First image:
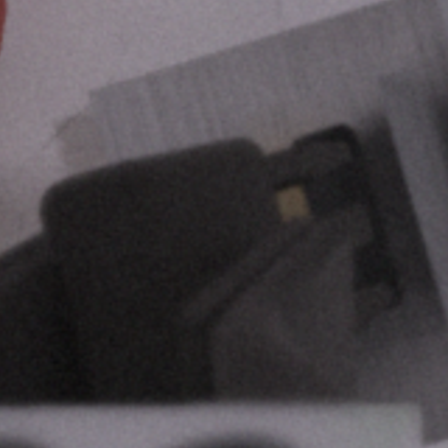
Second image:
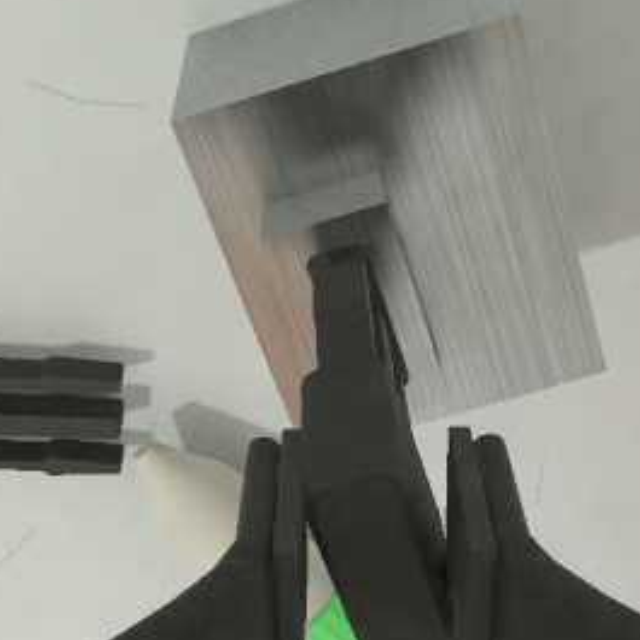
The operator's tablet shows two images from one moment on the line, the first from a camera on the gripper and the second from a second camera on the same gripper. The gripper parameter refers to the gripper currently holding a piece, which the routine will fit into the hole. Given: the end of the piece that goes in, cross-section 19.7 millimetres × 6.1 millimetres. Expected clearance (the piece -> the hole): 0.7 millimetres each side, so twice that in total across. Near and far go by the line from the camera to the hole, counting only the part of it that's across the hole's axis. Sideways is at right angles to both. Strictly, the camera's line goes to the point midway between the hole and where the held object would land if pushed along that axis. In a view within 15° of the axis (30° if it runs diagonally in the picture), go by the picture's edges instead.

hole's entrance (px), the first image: (346, 222)
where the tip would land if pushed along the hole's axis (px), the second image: (358, 320)
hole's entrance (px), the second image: (359, 323)
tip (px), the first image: (343, 228)
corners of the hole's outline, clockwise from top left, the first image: (287, 139), (351, 119), (407, 305), (342, 325)

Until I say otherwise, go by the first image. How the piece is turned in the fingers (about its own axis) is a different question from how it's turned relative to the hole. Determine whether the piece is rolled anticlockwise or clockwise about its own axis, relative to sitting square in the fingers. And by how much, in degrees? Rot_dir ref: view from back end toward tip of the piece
anticlockwise, 16.8 degrees
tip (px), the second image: (358, 327)
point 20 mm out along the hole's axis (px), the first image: (278, 257)
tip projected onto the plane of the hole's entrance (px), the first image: (348, 226)
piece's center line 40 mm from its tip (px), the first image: (171, 315)
